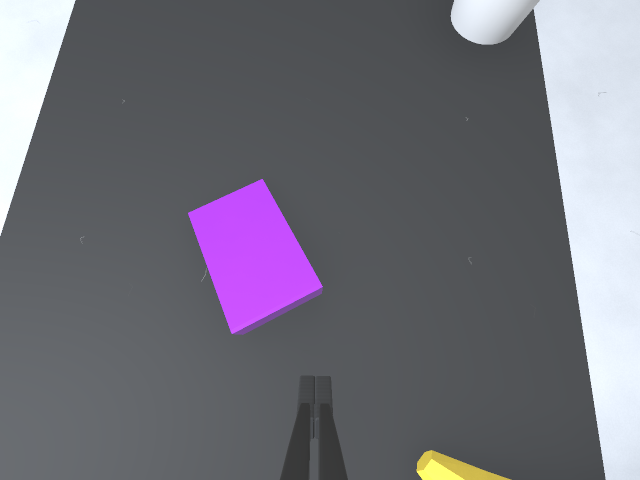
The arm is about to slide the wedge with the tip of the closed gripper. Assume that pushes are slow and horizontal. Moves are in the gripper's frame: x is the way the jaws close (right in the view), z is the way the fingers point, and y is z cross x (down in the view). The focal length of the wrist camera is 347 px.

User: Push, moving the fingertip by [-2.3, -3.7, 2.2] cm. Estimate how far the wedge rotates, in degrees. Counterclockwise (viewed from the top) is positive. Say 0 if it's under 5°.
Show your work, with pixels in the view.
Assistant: The push goes from [315, 384] to [271, 293].
In the view, it goes mostly up.
The center of mass is at [258, 265]. Projected to the push's height, it's at [255, 261].
The push's line passes through the center of mass.
Pushing up, through the center of mass, slides it with almost no turn.
Answer: 0
